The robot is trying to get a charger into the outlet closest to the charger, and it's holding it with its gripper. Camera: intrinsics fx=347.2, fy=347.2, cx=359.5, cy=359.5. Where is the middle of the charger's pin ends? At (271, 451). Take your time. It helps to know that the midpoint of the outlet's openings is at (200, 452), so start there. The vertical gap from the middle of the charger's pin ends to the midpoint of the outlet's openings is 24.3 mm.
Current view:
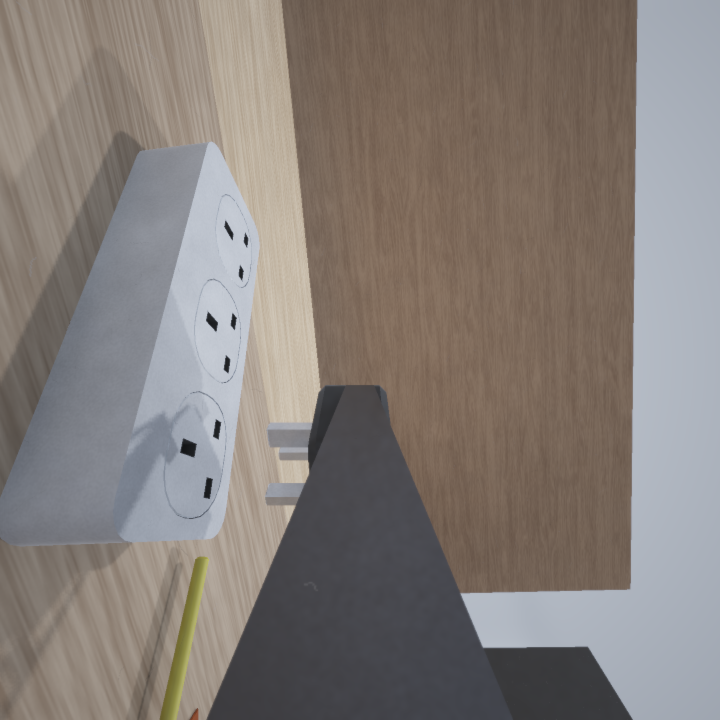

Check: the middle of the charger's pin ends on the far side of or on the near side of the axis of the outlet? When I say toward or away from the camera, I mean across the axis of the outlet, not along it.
far side
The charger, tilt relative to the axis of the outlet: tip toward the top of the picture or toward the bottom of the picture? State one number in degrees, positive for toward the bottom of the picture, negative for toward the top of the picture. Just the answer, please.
-3
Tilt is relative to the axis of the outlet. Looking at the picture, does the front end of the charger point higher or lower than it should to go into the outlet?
higher
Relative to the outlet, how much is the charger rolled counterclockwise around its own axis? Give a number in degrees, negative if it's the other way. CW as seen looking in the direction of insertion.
-37
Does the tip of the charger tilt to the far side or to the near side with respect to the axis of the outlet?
near side
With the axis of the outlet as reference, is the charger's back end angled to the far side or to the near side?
far side
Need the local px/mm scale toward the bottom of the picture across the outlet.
2.9
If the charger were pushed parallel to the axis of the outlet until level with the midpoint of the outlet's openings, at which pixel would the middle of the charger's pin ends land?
(207, 455)
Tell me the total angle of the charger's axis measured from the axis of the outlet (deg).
6
